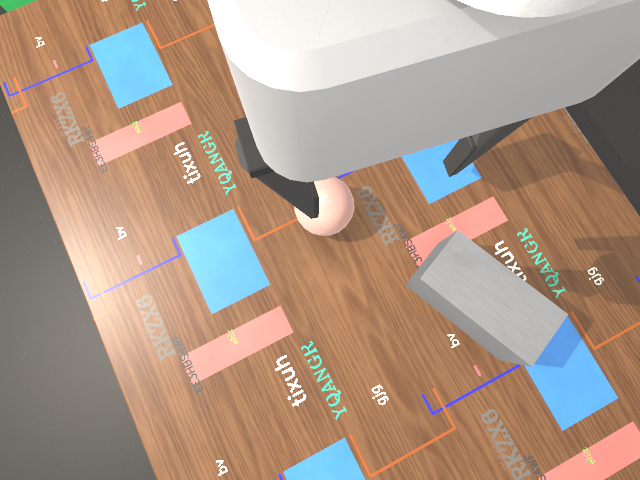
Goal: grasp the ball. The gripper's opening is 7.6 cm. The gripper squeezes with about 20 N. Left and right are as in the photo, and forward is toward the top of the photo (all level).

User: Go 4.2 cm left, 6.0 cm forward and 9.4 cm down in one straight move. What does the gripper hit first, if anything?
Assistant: Nothing
